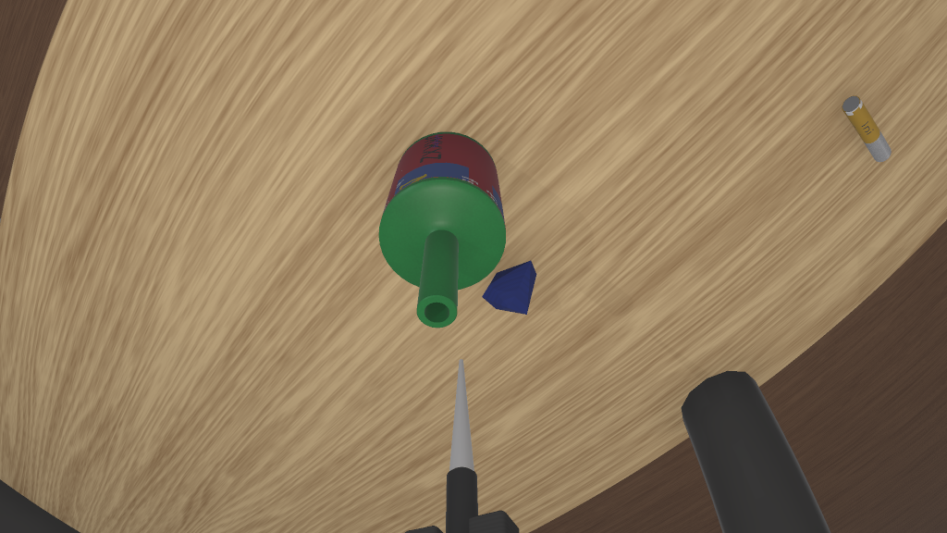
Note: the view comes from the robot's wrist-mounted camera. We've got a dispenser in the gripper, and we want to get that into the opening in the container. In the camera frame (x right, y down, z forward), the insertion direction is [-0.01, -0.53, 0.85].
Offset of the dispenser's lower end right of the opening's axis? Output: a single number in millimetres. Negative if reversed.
9.1
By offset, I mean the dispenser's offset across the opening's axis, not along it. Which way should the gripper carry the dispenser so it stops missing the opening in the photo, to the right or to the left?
It should carry it to the left.
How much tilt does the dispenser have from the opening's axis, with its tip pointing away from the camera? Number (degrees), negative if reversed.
0
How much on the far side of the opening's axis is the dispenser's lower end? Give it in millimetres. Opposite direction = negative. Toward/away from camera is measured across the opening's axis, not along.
10.8
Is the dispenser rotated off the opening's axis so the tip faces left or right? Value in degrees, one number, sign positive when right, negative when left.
0
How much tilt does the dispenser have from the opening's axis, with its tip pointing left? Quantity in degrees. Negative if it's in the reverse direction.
0
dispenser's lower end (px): x=461, y=360
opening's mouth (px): x=436, y=312
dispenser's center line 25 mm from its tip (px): x=461, y=414
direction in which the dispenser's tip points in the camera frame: [-0.01, -0.54, 0.84]
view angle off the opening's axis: 37°
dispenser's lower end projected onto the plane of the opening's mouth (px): x=461, y=336
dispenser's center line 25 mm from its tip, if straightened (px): x=460, y=414
